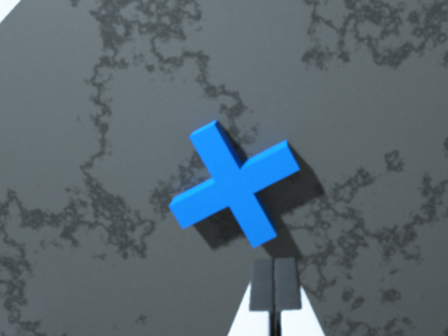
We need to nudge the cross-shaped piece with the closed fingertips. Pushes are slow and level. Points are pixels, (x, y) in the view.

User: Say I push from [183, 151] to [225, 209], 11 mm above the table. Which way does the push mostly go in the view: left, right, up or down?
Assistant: down

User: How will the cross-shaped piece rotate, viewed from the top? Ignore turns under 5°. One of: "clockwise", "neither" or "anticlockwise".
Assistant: anticlockwise
